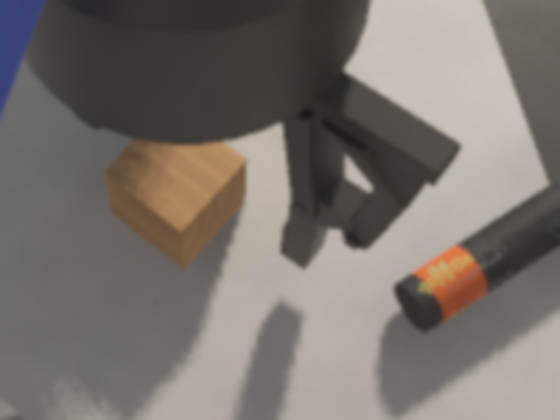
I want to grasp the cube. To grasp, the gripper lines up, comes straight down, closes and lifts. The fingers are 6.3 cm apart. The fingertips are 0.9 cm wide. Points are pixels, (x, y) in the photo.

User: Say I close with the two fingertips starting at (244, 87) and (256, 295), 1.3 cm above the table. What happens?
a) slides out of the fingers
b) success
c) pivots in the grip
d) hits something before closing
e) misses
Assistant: a
